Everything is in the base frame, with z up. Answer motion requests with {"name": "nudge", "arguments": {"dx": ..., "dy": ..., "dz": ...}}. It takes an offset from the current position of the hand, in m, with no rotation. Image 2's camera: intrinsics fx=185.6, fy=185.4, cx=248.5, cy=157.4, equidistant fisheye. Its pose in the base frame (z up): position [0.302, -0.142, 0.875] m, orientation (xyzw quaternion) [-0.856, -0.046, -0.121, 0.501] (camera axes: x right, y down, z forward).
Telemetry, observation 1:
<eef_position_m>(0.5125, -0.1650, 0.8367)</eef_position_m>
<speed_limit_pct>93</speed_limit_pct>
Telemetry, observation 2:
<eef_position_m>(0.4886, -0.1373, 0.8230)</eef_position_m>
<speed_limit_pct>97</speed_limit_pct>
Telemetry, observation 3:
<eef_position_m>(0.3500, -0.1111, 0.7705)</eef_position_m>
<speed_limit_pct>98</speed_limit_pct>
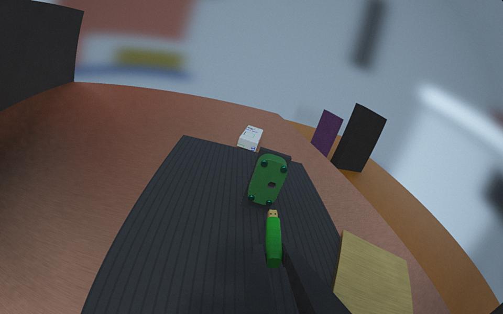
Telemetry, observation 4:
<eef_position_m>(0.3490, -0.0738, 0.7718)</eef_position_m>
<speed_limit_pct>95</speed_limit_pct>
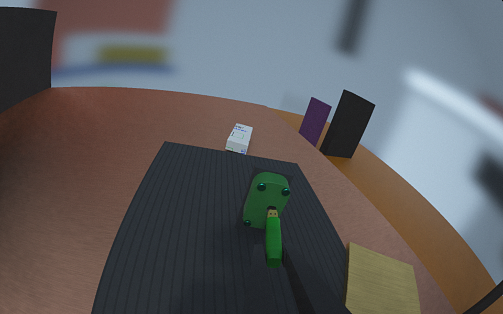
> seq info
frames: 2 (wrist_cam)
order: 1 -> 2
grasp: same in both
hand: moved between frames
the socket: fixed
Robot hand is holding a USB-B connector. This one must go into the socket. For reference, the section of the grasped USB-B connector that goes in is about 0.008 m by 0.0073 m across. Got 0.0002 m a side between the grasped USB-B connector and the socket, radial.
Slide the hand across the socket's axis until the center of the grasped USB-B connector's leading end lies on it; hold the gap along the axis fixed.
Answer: {"name": "nudge", "arguments": {"dx": -0.0005, "dy": 0.0000, "dz": -0.0005}}

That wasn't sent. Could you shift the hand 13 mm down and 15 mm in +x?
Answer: {"name": "nudge", "arguments": {"dx": 0.0150, "dy": 0.0000, "dz": -0.0130}}

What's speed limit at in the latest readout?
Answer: 95%
